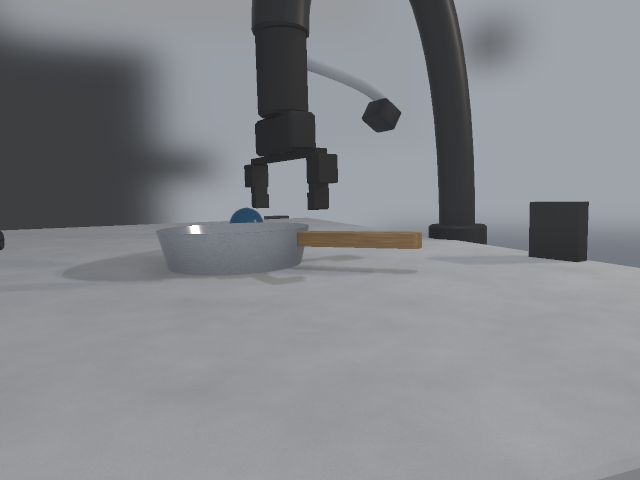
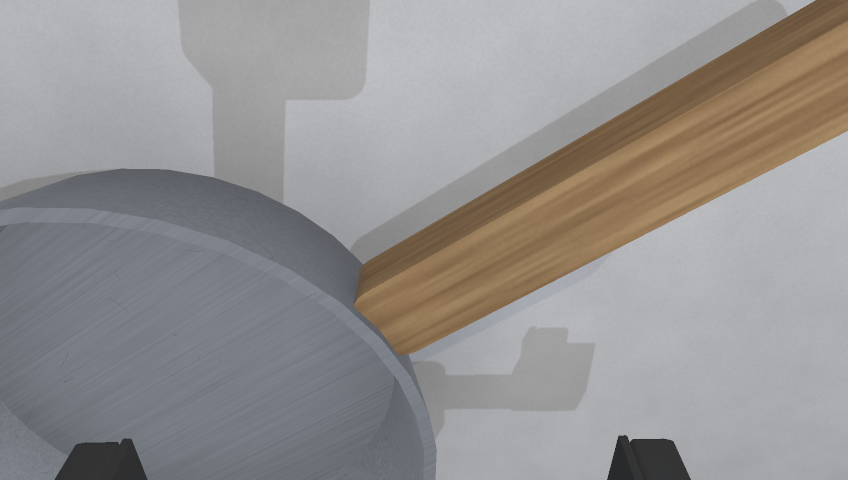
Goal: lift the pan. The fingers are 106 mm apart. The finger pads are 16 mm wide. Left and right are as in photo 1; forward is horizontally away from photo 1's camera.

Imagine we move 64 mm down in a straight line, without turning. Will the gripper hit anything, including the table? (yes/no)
yes
